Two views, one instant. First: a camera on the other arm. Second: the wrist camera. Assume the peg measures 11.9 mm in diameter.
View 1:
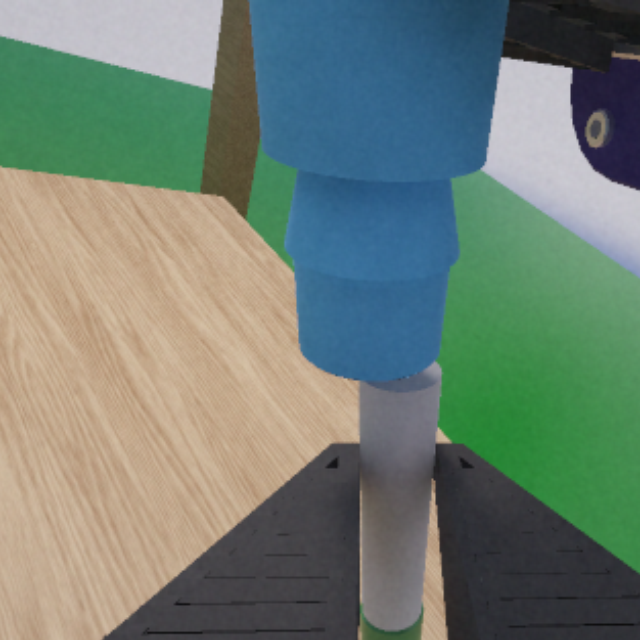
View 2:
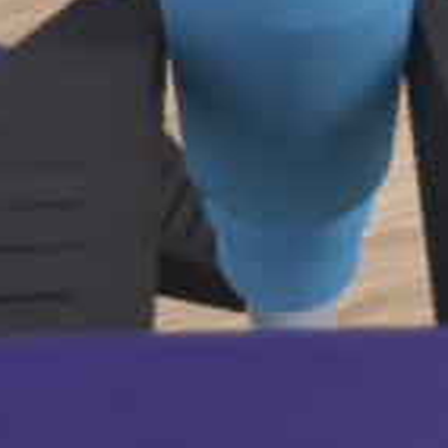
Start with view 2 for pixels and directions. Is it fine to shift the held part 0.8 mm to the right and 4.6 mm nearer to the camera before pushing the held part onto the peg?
No. Swing the held part's rear end 2.6 degrees to the right, pivoting on its leading end. Then make that move, and slide it straight on.
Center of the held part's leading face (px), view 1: [370, 344]
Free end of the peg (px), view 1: [400, 370]
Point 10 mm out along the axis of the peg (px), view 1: [402, 301]
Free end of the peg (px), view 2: [291, 299]
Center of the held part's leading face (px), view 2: [289, 247]
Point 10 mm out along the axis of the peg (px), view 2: [295, 258]
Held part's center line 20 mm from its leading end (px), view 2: [288, 153]
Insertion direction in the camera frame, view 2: [-0.04, 0.72, 0.70]
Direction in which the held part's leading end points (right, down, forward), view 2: [0.01, 0.71, 0.70]
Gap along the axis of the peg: 4.9 mm
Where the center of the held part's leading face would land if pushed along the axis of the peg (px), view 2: [288, 267]
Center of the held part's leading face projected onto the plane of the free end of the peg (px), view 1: [370, 377]
